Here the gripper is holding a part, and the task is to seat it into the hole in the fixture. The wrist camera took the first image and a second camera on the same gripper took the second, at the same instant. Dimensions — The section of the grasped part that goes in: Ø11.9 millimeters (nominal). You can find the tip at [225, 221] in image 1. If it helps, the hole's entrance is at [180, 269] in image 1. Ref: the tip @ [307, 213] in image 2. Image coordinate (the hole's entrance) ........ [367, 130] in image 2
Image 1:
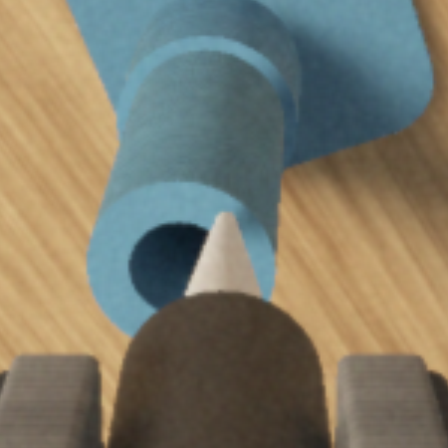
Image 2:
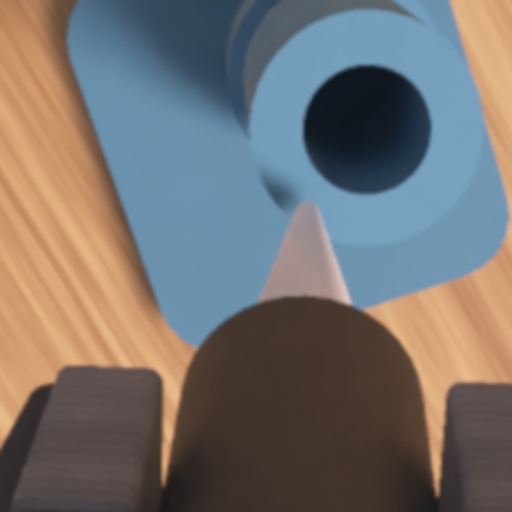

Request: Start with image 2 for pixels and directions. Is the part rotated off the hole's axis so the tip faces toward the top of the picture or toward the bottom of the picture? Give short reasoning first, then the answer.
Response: Tip at [307, 213]
50 mm back along its center line: [301, 421]
If it were straight, that would be at [339, 340]
The difference has a component of 81.7 px toward the bottom of the picture
At about 13.38 px/mm, that's 81.7 / 13.38 = 6.1 mm
Its rear end leans asin(6.1 / 50) = 7° that way, so its tip points toward the top of the picture
=> up
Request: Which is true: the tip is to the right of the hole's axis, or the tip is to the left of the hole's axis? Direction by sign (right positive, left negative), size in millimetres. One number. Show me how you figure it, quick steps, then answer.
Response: Tip at [307, 213], hole at [367, 130]
Gap along the axis ≈ 3.0 mm
Pushed straight in, it lands at [305, 208]
Its miss has a component of 61.2 px left
Scale that way ≈ 10.08 px/mm
Offset = 61.2 / 10.08 = 6.1 mm
=> -6.1
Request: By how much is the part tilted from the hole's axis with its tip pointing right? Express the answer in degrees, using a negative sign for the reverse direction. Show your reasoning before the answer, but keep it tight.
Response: Tip at [307, 213]
50 mm back along its center line: [301, 421]
If it were straight, that would be at [339, 340]
The difference has a component of 37.1 px left
At about 13.87 px/mm, that's 37.1 / 13.87 = 2.7 mm
Its rear end leans asin(2.7 / 50) = 3° that way, so its tip points right
=> +3
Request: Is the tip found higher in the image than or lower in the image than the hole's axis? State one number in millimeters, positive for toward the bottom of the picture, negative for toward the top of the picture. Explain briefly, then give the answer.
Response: Tip at [307, 213], hole at [367, 130]
Gap along the axis ≈ 3.0 mm
Pushed straight in, it lands at [305, 208]
Its miss has a component of 77.3 px toward the bottom of the picture
Scale that way ≈ 10.1 px/mm
Offset = 77.3 / 10.1 = 7.7 mm
=> +7.7
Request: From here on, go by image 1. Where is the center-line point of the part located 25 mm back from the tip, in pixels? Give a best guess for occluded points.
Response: [224, 295]
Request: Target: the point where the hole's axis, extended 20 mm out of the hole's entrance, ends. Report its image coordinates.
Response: [166, 350]
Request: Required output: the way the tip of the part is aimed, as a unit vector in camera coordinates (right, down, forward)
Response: [0.00, -0.42, 0.91]
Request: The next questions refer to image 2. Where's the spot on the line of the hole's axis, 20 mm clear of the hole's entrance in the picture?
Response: [384, 161]
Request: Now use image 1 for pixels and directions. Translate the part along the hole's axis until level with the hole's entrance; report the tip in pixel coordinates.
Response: [227, 210]
